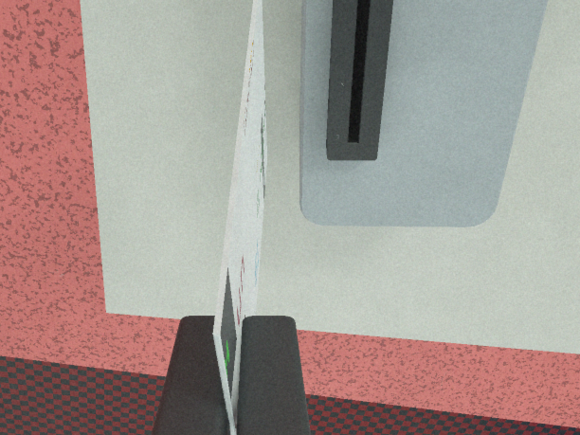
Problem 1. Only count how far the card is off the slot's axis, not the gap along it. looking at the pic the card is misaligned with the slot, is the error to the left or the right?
to the left

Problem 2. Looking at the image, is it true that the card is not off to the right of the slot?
Yes

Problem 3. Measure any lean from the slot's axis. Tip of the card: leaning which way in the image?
Right

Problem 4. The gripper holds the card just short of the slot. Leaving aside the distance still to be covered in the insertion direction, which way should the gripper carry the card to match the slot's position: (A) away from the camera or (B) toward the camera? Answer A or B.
B

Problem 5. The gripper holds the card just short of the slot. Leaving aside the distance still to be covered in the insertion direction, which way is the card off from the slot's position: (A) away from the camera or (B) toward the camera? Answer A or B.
A

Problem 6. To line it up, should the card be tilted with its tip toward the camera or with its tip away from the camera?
Tilt it 13° with its tip away from the camera.
